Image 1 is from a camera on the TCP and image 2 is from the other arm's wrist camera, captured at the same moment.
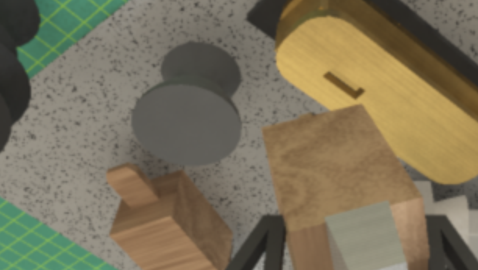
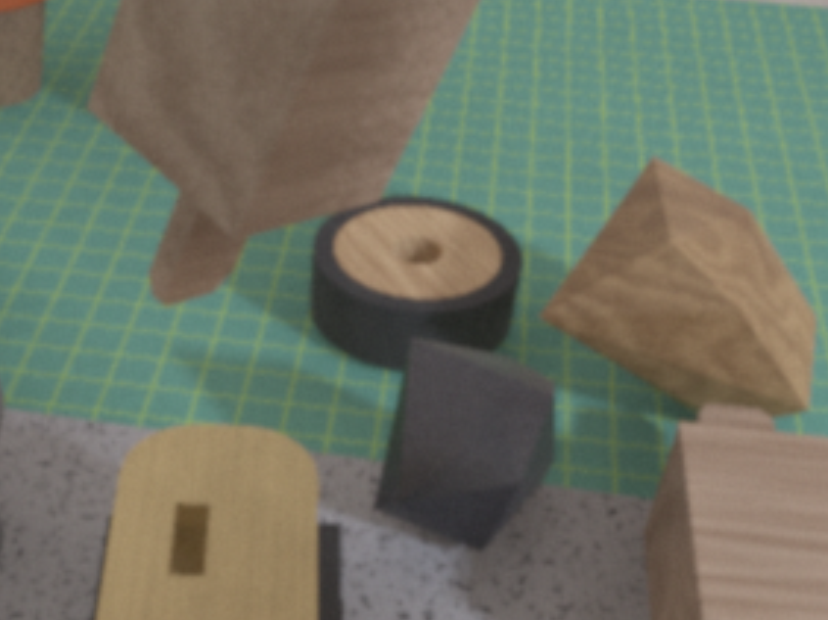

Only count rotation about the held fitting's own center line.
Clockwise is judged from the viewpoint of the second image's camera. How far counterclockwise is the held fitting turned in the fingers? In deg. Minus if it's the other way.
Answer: +8
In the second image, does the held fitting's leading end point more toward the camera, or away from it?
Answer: Away
